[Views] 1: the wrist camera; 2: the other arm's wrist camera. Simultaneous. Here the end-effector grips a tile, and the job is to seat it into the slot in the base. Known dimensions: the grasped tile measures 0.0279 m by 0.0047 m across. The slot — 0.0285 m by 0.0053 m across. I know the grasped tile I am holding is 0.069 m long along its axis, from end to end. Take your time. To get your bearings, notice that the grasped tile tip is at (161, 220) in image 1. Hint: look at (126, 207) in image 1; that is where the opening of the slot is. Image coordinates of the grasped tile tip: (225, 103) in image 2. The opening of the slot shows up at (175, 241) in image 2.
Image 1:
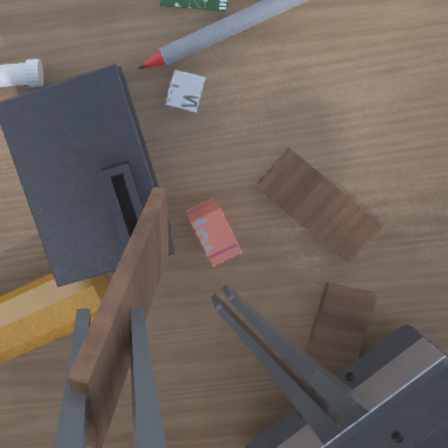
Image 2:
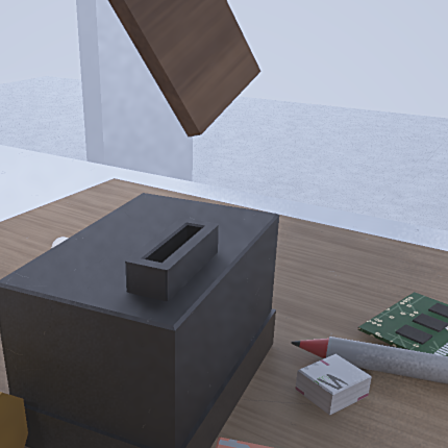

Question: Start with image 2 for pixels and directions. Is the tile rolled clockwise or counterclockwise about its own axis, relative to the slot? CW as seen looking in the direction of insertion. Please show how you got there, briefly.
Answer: Across its tip, its midline runs from (194, 136) to (254, 73)
Matched to the slot, that would run from (208, 132) to (241, 78)
So it's rolled about 18° clockwise
=> clockwise
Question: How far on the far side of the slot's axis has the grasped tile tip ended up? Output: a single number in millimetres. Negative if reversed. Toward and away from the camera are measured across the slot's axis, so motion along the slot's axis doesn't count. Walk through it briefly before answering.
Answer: Image 2: tip at (225, 103), slot at (175, 241)
Image 1: tip at (161, 220), slot at (126, 207)
Let g be the gap along the axis, d the offset away from image 2's camera, and s the offset to the right in image 2
s ≈ 12.9 mm
In image 2 it looks 34.2 mm out along the axis: 0.92 g + 0.39 d - 0.02 s = 34.2
In image 1 it looks 3.5 mm out along the axis: 0.24 g - 0.69 d - 0.69 s = 3.5
Solving: g = 39.3 mm, d = -4.3 mm
=> -4.3
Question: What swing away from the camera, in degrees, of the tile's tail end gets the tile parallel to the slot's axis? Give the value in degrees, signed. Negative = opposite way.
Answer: +9
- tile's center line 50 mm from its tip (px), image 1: (112, 345)
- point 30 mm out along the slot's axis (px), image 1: (124, 227)
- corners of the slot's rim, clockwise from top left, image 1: (110, 178), (122, 174), (142, 236), (130, 240)
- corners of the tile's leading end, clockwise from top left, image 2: (247, 75), (261, 71), (201, 135), (188, 137)
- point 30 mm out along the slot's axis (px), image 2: (175, 136)
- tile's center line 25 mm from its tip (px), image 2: (175, 9)
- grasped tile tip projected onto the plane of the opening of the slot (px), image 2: (220, 247)
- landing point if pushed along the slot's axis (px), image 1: (156, 196)
